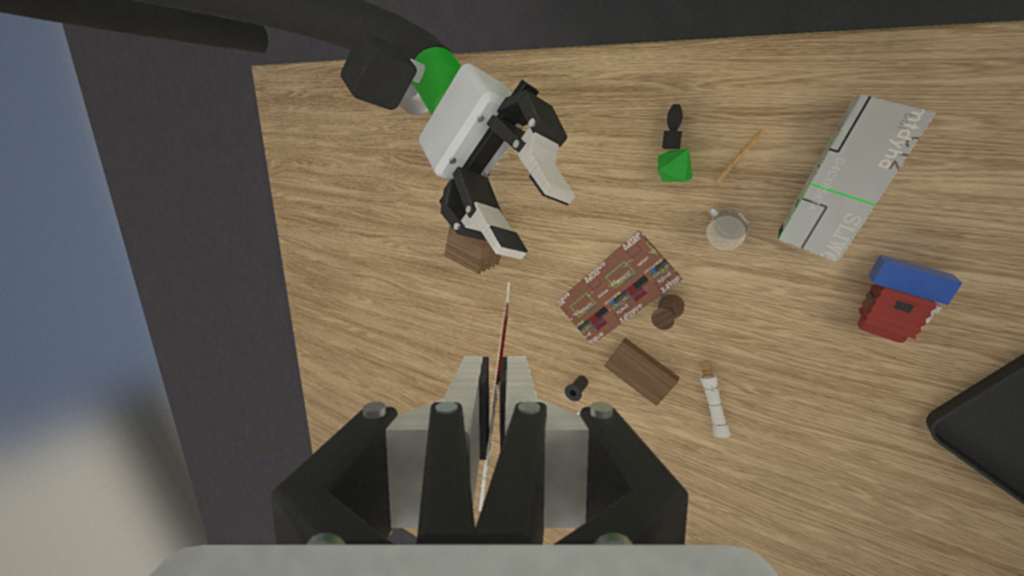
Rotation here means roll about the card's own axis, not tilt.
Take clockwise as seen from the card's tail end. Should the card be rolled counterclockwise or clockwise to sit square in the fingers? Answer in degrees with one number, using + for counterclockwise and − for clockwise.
8
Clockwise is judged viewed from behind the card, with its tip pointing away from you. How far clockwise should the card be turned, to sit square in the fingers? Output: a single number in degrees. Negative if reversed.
-8
